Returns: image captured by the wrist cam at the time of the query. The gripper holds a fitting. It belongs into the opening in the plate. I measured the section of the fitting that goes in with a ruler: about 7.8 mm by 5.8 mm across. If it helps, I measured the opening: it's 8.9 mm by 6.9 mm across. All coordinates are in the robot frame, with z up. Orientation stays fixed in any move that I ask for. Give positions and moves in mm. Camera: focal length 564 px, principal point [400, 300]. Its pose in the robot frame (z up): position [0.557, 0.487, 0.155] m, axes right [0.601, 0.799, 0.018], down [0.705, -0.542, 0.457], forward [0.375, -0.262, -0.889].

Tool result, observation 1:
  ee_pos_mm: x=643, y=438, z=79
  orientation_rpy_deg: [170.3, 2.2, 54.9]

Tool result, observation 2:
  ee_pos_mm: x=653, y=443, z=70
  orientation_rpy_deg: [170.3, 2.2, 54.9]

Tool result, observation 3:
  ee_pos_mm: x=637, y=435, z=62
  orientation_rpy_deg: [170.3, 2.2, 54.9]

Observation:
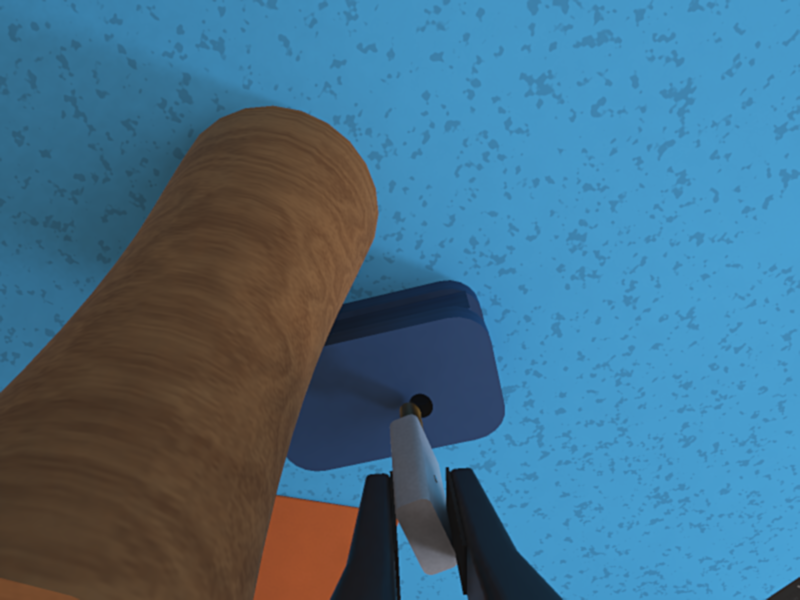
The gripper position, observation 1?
x=643, y=438, z=79
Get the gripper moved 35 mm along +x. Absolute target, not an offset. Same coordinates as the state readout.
x=672, y=435, z=62
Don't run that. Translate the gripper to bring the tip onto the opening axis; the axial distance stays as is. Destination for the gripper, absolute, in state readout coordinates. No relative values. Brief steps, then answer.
Now at x=637, y=435, z=62
Move by x=2, y=2, z=0
x: 637 + 2 = 639
y: 435 + 2 = 437
z: 62 + 0 = 62
Answer: x=639, y=437, z=62
